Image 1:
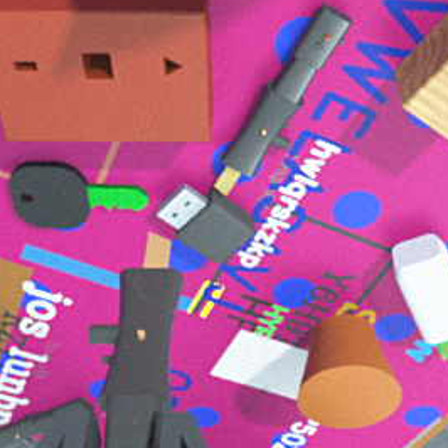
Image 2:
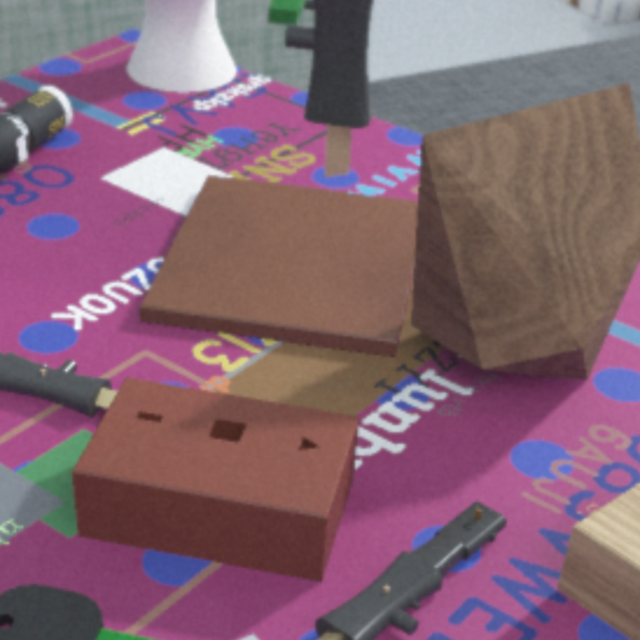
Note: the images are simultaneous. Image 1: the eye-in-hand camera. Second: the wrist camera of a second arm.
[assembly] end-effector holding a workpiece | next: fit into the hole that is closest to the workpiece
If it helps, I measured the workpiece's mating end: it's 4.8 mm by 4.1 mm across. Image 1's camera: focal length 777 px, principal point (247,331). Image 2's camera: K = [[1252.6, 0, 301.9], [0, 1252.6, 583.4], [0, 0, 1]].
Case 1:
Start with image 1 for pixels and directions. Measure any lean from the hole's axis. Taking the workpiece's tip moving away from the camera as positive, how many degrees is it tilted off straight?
-2°

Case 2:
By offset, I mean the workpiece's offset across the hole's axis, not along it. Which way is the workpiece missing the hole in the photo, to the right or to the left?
It's missing it to the right.

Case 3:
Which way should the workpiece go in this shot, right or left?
It should go left.
